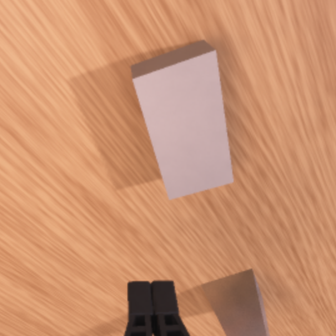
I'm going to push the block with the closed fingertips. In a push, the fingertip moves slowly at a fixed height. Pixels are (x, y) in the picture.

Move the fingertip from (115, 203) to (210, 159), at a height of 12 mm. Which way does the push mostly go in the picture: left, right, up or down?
right

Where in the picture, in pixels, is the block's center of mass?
(184, 127)

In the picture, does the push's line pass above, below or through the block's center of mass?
Below it

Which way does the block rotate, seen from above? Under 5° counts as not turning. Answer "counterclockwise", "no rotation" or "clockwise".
counterclockwise
